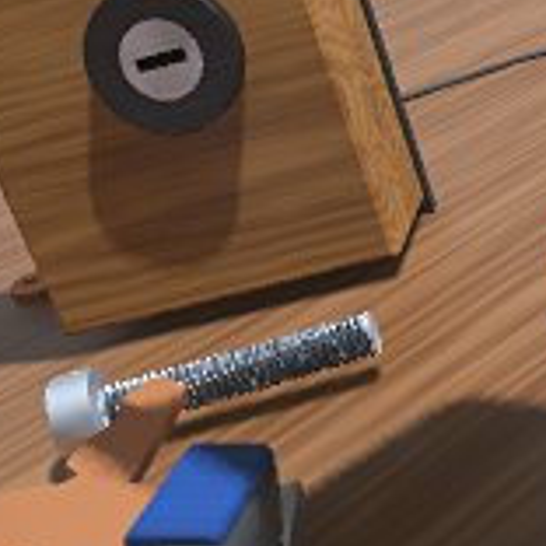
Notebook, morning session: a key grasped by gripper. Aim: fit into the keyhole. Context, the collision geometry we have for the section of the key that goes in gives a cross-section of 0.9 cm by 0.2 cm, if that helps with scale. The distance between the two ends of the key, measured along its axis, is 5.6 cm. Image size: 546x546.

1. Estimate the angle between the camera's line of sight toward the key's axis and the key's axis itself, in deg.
25
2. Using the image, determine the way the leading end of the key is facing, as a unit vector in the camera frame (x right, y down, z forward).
[-0.10, -0.29, 0.95]
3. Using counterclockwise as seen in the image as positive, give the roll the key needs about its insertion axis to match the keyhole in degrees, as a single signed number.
14
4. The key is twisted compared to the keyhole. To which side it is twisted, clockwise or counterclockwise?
Clockwise
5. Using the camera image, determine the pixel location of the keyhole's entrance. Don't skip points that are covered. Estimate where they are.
[161, 60]
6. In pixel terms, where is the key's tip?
[157, 385]
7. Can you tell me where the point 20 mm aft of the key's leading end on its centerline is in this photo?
[117, 446]
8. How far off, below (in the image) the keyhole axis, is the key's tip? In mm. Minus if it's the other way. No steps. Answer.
23
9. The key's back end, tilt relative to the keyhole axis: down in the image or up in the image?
Up
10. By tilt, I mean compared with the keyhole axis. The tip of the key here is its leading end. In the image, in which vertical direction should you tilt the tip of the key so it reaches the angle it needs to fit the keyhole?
Up
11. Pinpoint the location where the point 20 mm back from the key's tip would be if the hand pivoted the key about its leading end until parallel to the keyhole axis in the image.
[105, 460]
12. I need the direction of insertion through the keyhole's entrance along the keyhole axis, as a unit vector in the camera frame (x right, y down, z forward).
[-0.02, -0.37, 0.93]
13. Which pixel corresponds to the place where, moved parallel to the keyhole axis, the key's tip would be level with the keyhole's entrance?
[299, 181]
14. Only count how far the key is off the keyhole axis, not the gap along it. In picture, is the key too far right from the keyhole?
Yes
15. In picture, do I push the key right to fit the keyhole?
No
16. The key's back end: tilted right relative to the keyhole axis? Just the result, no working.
Yes
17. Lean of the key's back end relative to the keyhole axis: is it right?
Yes
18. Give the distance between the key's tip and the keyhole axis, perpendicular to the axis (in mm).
33
